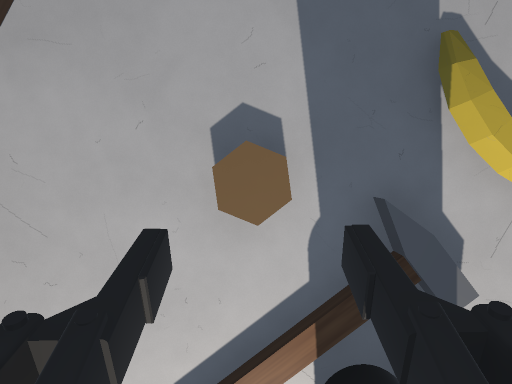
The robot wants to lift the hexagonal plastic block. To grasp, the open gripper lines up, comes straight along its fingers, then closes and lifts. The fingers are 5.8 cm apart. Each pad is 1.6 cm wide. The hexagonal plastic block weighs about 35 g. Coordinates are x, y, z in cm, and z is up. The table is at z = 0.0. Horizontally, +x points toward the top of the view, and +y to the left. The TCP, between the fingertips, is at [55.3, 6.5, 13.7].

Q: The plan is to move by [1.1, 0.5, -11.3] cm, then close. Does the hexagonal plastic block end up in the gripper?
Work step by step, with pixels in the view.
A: Open fingertips: [204, 195] and [293, 193]
Their height above the table: 2.4 cm
Way in: clear.
Between the pads: nothing. They close 0.3 cm short of it.
Answer: No

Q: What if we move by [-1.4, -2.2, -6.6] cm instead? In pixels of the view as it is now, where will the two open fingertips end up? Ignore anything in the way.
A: [242, 249] and [353, 246]
